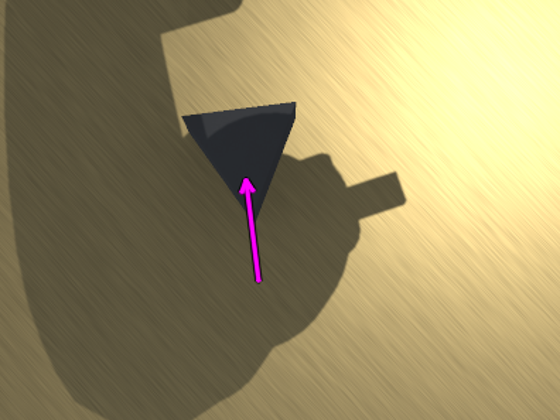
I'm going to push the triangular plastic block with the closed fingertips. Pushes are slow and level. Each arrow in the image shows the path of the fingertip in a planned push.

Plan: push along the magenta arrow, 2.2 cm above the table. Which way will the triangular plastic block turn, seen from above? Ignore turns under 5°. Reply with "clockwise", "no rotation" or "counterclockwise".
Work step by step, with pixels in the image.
The push goes from [258, 280] to [246, 180].
In the image, it goes mostly up.
The center of mass is at [244, 151].
The push's line passes through the center of mass.
Pushing up, through the center of mass, slides it with almost no turn.
Answer: no rotation
